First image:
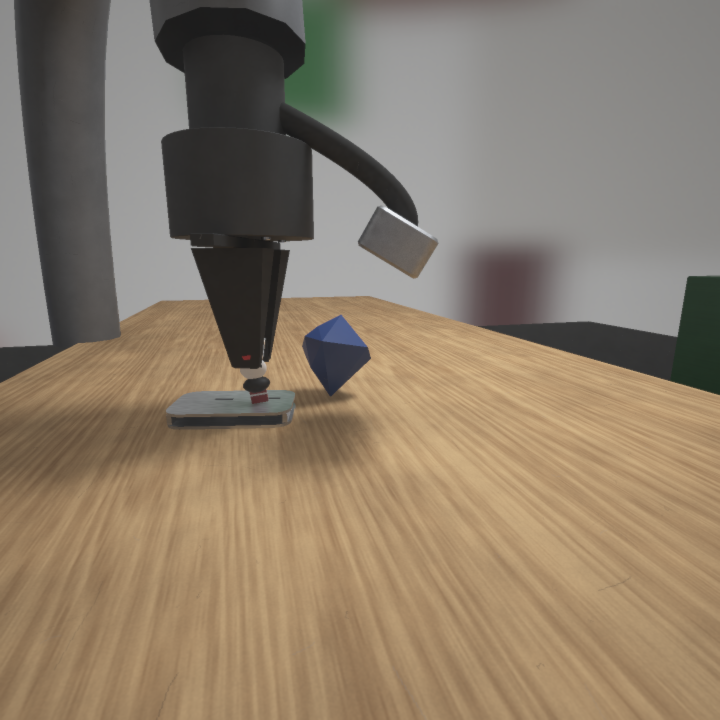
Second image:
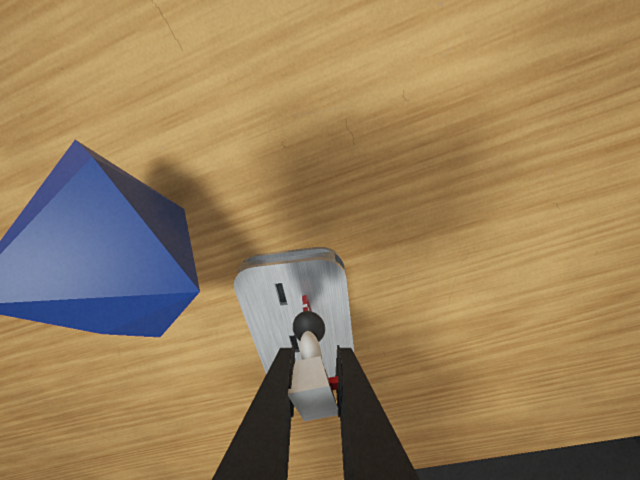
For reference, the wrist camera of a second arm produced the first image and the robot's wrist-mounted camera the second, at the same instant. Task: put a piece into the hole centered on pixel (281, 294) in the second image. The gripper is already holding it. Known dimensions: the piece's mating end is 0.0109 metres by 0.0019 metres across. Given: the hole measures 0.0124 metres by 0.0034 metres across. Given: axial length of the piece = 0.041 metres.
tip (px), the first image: (260, 402)
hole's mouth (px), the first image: (271, 398)
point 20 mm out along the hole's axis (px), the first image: (269, 370)
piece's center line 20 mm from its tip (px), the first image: (254, 373)
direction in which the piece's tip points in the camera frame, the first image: [0.13, 0.95, 0.30]
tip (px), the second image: (306, 302)
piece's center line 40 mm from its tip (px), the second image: (315, 401)
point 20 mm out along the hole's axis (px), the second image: (275, 331)
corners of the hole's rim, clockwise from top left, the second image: (274, 283), (282, 282), (287, 304), (280, 305)
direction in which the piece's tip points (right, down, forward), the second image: [-0.09, -0.60, 0.79]
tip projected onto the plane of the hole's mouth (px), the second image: (306, 301)
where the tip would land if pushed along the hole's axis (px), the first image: (260, 403)
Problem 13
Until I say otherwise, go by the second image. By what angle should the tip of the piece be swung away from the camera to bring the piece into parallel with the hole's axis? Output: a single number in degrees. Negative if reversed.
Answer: 6
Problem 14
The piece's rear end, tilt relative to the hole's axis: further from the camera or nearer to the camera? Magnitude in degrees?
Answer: further, 6°
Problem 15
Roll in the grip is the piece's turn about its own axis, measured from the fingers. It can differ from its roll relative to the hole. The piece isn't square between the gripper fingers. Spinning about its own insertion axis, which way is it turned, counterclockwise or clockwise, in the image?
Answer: counterclockwise
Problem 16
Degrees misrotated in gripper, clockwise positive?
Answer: -12°
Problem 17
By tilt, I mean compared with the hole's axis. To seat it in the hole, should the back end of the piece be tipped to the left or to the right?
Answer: left
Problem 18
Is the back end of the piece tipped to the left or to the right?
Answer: right
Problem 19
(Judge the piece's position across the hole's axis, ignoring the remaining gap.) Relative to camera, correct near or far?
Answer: Near
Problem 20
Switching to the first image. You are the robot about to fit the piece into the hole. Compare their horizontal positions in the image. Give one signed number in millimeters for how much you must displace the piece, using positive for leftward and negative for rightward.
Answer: -7 mm
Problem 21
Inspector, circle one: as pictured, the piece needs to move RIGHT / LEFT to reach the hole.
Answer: Right
